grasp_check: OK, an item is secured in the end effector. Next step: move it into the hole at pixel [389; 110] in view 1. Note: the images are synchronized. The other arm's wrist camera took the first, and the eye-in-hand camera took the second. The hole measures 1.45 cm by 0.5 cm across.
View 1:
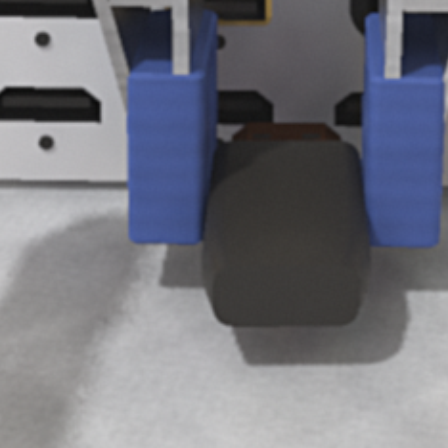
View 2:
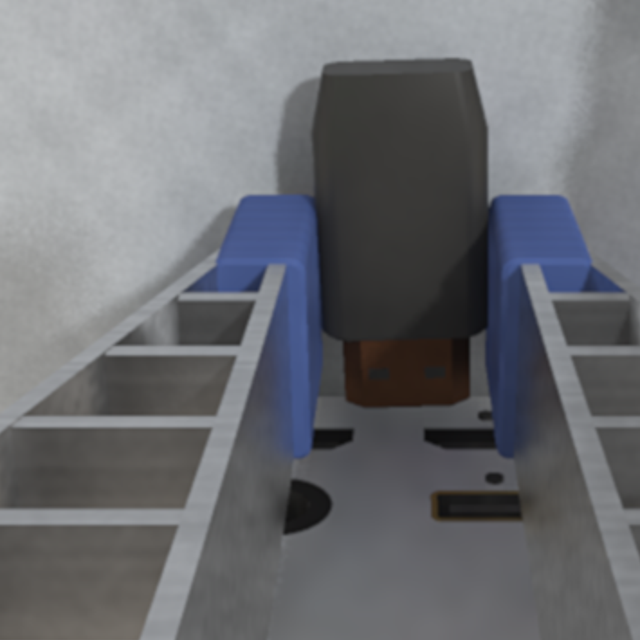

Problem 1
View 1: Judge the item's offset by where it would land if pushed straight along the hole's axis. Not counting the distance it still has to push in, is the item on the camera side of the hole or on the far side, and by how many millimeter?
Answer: On the far side, 2.0 mm.
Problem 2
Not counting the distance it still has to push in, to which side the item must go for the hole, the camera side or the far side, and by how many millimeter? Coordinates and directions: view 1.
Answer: To the camera side, 2.0 mm.
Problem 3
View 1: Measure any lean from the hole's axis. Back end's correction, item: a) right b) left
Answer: b
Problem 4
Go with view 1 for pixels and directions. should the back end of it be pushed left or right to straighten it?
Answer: left
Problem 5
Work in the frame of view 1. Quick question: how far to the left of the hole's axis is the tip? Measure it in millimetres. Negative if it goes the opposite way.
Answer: +13.4
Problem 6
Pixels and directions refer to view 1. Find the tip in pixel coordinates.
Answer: (286, 138)
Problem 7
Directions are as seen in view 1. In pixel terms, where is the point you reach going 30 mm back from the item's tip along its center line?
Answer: (286, 259)
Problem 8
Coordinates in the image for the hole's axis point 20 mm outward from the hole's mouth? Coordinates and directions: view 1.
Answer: (396, 181)
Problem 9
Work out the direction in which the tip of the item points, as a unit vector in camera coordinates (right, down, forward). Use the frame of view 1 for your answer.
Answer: [-0.06, -0.28, 0.96]
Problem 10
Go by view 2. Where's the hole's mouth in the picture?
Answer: (288, 438)
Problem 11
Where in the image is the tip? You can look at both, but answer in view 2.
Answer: (408, 399)
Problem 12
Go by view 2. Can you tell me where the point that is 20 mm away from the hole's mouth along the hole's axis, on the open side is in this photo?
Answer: (281, 270)
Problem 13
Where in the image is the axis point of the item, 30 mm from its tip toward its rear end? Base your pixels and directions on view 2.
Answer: (399, 137)
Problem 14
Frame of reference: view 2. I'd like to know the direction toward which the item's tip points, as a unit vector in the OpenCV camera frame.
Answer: [0.03, 0.92, 0.38]
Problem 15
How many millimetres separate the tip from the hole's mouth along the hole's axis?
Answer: 3.7 mm
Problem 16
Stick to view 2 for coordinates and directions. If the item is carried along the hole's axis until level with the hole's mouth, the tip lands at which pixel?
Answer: (408, 428)
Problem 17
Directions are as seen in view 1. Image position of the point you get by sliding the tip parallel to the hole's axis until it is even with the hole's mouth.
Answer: (287, 125)
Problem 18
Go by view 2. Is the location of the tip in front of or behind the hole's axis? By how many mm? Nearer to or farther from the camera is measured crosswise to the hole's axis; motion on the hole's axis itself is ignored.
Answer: Behind, 1.8 mm
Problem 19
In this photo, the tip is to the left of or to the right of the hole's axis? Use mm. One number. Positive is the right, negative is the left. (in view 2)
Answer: +13.4
